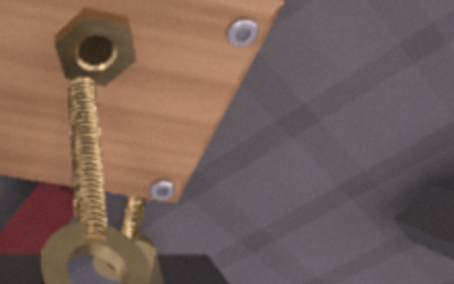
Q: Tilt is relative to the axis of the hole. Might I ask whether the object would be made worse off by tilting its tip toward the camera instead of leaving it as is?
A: Yes

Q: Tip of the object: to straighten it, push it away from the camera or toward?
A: Away

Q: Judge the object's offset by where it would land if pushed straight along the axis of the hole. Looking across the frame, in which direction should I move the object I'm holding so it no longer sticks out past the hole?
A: To the right.

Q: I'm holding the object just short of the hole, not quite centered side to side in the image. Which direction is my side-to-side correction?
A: Rightward.

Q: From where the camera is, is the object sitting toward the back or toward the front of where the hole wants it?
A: back

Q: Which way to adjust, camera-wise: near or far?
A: Near.
